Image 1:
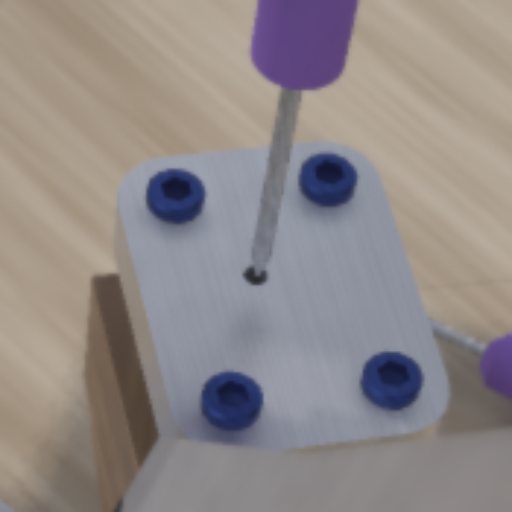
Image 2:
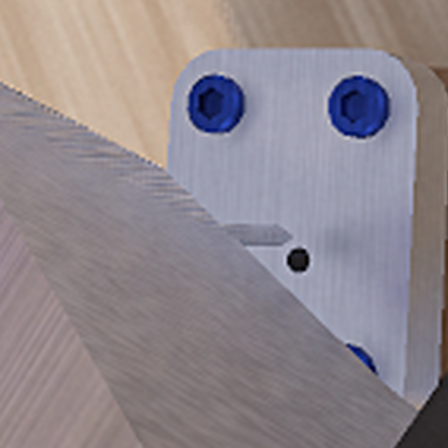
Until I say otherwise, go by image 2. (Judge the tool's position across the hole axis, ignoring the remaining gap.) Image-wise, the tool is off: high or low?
High
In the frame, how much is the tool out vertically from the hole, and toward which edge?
2.0 mm, toward the top edge
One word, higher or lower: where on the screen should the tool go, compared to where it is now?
lower
